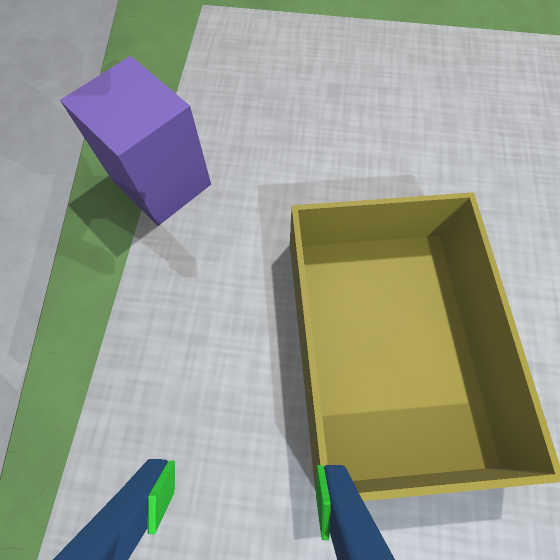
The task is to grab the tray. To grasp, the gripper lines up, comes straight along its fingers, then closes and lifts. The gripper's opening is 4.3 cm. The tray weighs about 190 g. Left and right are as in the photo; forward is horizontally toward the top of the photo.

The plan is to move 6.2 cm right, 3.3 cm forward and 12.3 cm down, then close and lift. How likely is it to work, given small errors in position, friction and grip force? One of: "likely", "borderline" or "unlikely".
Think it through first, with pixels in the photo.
Open fingertips: (327, 399) and (396, 401)
Their height above the table: 3.9 cm
Way in: a finger hits the tray at (322, 423).
Answer: unlikely

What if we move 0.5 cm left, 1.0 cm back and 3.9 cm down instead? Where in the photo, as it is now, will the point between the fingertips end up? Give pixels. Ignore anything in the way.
(240, 498)

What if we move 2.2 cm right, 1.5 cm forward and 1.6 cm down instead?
(312, 428)
